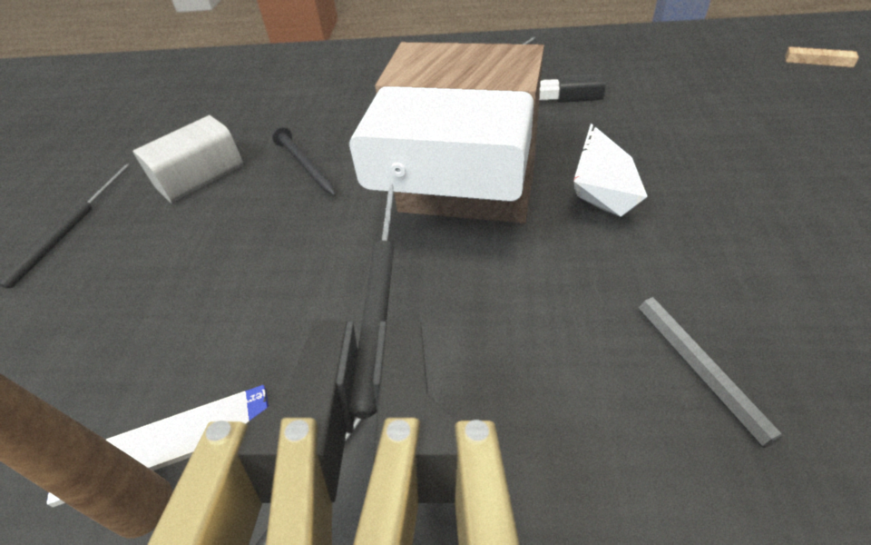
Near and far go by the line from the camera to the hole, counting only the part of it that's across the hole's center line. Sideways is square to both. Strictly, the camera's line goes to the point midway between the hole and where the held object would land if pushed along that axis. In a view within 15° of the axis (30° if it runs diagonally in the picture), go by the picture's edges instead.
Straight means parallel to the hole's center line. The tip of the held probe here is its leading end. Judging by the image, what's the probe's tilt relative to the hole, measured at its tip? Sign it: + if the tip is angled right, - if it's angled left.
-8°

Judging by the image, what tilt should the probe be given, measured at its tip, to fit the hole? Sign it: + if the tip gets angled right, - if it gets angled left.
8°

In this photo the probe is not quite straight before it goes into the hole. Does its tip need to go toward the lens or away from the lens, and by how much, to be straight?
Toward the lens, 12°

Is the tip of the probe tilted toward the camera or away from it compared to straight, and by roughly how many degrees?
Away from the camera, 12°

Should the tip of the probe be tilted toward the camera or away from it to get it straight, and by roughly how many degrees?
Toward the camera, 12°
